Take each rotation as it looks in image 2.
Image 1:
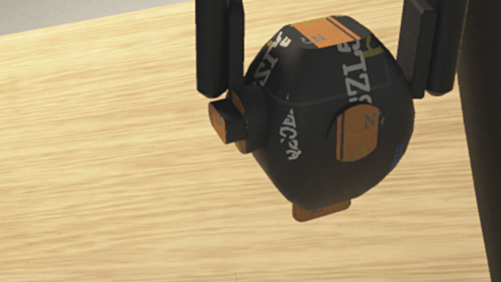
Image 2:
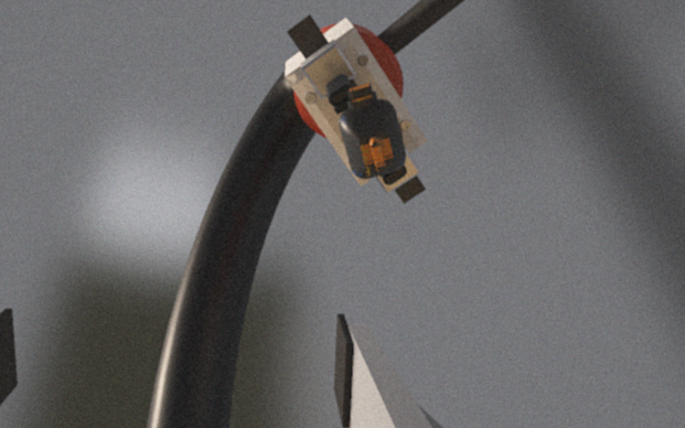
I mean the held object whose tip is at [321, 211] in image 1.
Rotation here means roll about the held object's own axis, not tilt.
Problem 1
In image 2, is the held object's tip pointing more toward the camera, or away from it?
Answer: Toward
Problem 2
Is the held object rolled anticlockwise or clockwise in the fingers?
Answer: Clockwise
